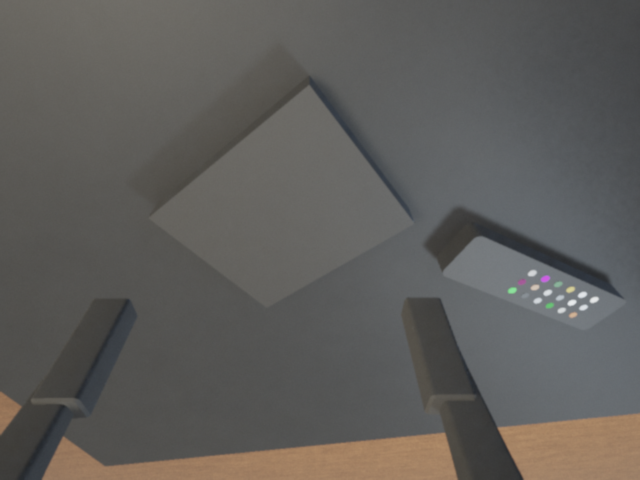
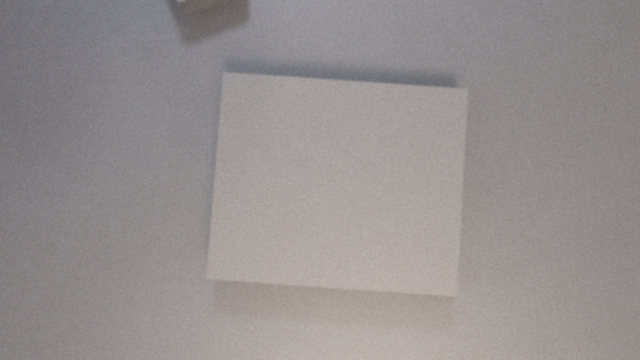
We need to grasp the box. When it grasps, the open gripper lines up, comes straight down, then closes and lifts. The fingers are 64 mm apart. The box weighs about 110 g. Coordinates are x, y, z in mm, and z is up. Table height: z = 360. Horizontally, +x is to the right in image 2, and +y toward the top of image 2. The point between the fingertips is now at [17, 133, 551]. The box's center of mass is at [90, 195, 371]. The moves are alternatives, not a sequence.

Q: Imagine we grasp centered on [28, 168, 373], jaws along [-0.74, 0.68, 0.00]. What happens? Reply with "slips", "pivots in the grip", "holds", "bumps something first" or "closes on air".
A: bumps something first

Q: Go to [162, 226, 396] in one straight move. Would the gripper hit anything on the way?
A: No
